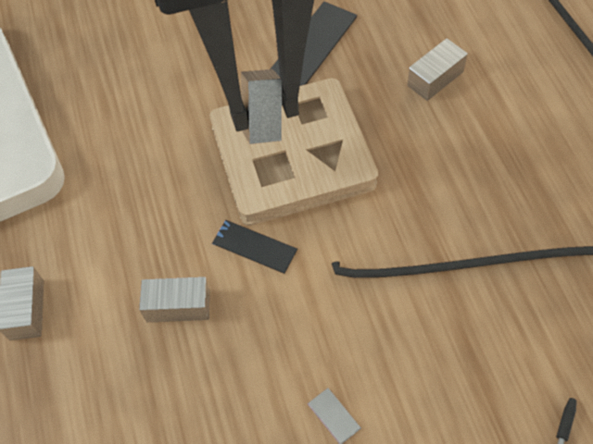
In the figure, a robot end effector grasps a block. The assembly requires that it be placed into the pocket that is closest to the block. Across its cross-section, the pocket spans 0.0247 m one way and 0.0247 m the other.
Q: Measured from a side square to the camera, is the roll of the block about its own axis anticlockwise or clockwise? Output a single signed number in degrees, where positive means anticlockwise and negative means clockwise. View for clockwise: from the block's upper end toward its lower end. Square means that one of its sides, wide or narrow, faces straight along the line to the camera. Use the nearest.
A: +14
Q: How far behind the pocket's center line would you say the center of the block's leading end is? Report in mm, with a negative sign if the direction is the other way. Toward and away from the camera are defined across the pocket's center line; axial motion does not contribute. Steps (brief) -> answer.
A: Lower end at [261, 137], pocket at [273, 168]
Gap along the axis ≈ 44.1 mm
Pushed straight in, it lands at [266, 174]
Its miss has a component of 4.9 px toward the viewer
Scale that way ≈ 1.2 px/mm
Offset = 4.9 / 1.2 = 4.1 mm
Answer: -4.1
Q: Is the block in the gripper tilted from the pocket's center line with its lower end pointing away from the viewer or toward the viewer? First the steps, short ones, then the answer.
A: If it were straight, the block would be seen about 36° from end-on
It's seen about 68° from end-on
Its upper end leans 68 - 36 = 32° away from the viewer, so its lower end points toward the viewer
Answer: Toward
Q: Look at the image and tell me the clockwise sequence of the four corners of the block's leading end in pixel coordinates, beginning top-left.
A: [242, 132], [273, 129], [281, 141], [249, 144]
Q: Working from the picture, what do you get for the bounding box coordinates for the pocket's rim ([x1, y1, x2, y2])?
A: [251, 149, 295, 187]
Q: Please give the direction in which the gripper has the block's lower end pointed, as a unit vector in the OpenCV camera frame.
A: [-0.01, 0.88, 0.47]
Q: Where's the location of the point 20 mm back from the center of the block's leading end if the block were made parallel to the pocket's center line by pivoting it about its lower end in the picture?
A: [259, 118]
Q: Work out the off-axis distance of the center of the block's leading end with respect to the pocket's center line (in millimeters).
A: 6.5
